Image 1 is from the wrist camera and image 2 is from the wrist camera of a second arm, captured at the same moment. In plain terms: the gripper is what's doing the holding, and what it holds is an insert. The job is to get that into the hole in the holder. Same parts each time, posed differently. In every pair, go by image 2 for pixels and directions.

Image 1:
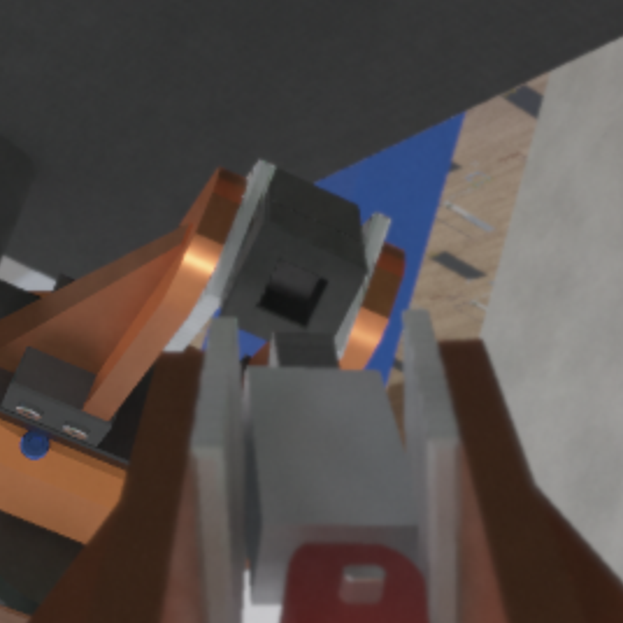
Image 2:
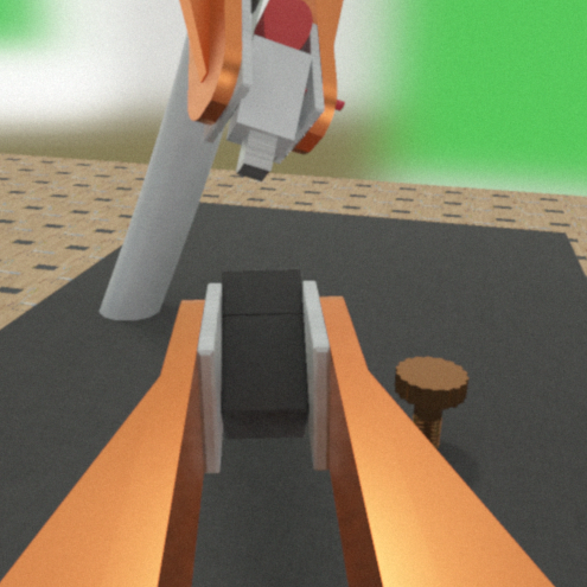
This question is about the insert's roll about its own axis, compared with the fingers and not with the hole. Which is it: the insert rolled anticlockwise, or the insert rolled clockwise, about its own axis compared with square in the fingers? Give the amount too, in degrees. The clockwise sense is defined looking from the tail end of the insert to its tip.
Clockwise, 10°
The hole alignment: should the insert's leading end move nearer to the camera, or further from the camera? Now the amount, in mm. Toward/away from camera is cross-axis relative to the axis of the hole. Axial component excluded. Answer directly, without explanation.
Nearer, 4 mm
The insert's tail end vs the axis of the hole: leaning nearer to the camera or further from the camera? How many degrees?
Nearer, 10°
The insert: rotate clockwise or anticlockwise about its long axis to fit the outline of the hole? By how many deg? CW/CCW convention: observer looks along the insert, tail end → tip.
Clockwise, 19°
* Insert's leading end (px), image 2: (253, 172)
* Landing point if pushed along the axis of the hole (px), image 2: (255, 297)
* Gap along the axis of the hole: 27 mm

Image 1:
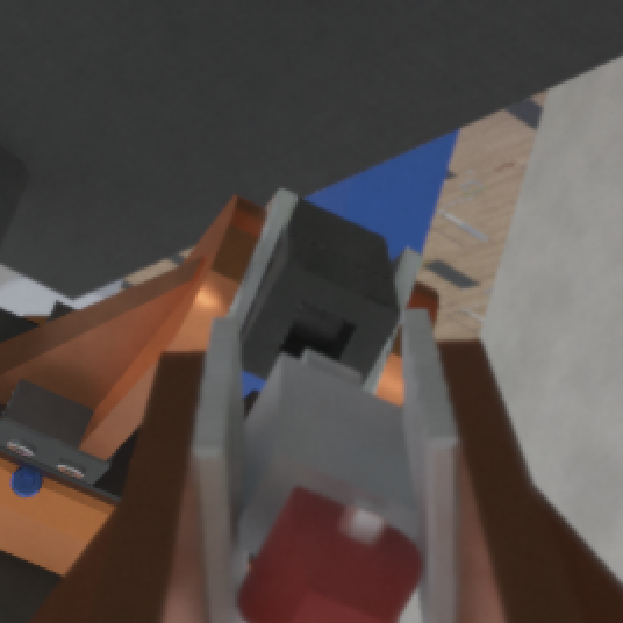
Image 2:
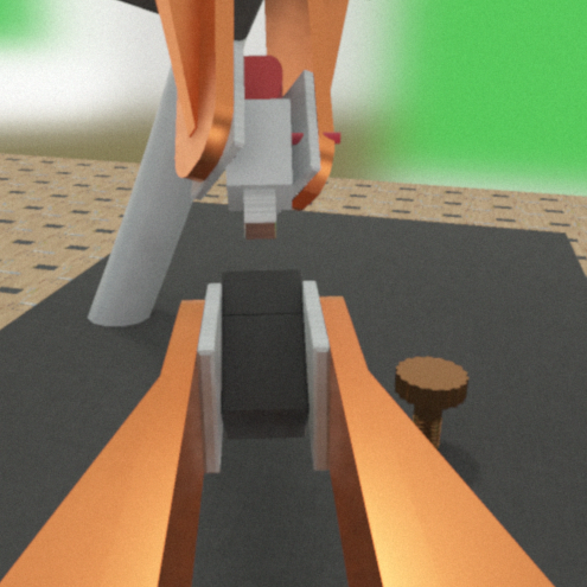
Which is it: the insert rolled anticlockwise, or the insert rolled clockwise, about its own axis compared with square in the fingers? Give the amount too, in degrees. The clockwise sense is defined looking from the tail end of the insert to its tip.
Clockwise, 29°
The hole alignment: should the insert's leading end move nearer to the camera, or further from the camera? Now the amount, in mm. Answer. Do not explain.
0 mm
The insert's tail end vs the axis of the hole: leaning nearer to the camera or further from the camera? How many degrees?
0°
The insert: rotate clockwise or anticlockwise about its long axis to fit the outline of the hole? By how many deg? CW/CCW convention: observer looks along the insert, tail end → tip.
0°
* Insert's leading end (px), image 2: (260, 231)
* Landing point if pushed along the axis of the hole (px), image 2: (261, 287)
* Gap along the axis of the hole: 11 mm

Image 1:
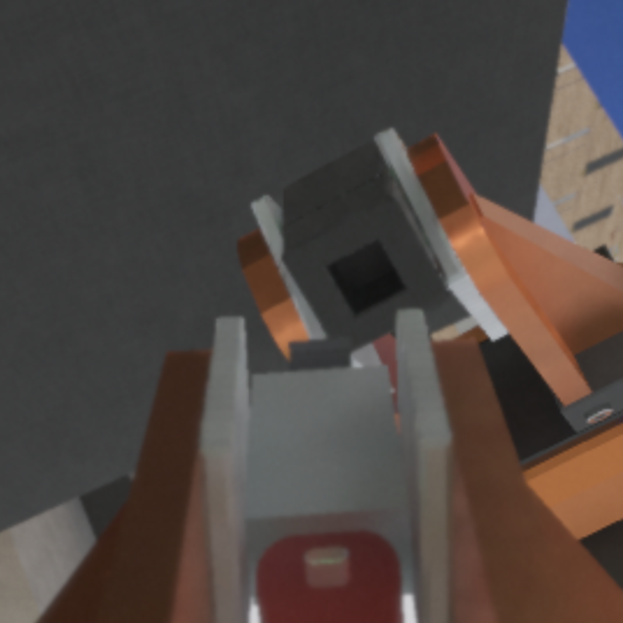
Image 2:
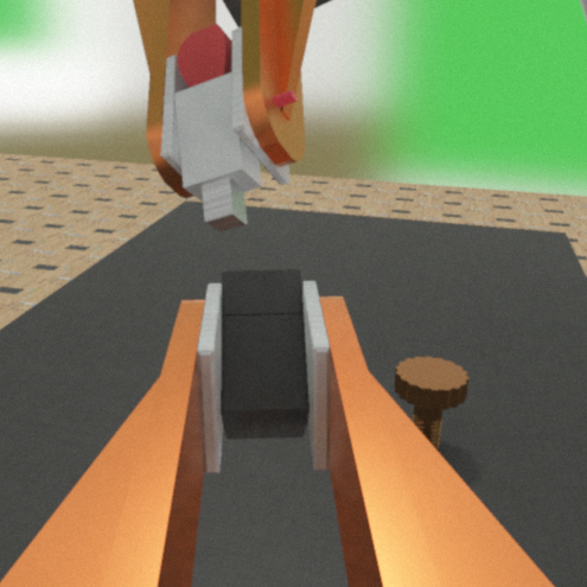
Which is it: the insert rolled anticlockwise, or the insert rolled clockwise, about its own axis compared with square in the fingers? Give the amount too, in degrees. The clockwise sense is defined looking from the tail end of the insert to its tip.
Anticlockwise, 2°
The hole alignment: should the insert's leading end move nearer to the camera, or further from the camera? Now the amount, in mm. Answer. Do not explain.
Further, 1 mm
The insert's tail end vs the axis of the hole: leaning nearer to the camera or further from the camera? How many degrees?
Nearer, 9°
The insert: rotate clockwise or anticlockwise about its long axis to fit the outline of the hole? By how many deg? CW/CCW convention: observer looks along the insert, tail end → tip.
Anticlockwise, 25°
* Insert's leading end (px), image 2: (226, 223)
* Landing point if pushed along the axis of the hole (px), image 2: (226, 284)
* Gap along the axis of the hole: 12 mm

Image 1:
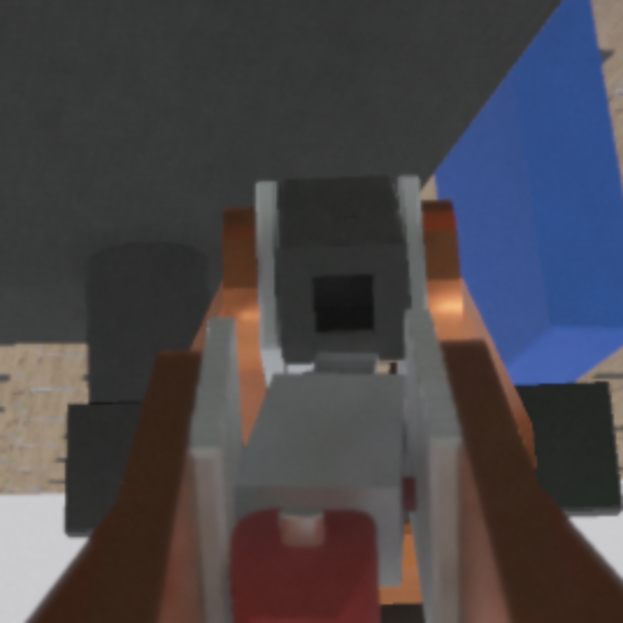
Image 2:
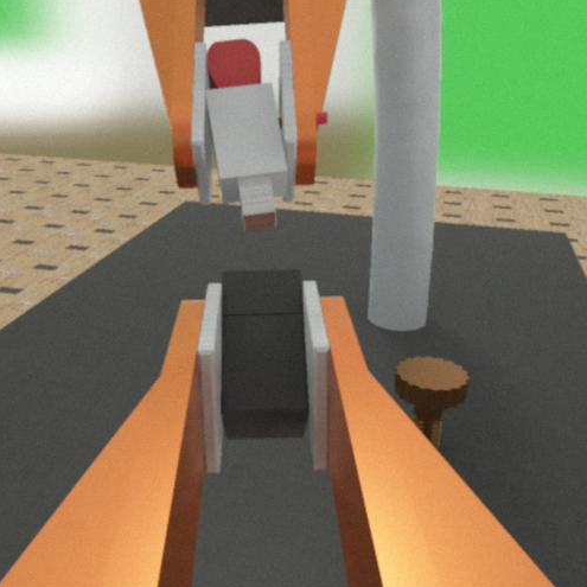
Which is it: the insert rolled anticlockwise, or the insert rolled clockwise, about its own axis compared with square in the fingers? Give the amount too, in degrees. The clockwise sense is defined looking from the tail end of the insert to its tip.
0°
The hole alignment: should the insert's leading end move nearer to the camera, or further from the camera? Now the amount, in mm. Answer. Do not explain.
Further, 3 mm
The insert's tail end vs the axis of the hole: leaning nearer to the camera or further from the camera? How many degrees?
Nearer, 2°
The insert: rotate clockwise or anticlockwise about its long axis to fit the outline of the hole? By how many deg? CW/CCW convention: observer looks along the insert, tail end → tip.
0°
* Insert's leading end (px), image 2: (260, 221)
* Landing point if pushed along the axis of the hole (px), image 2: (261, 277)
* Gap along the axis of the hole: 11 mm
